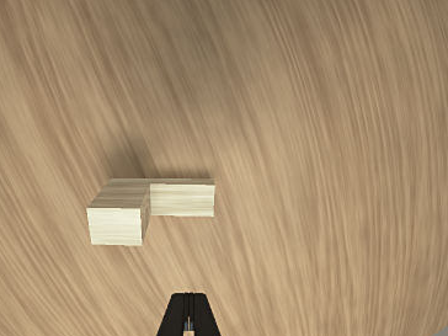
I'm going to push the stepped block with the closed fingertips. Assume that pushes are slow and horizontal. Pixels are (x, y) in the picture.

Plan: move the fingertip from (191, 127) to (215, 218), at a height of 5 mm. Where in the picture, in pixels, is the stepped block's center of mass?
(140, 204)

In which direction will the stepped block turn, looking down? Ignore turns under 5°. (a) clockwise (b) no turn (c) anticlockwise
a
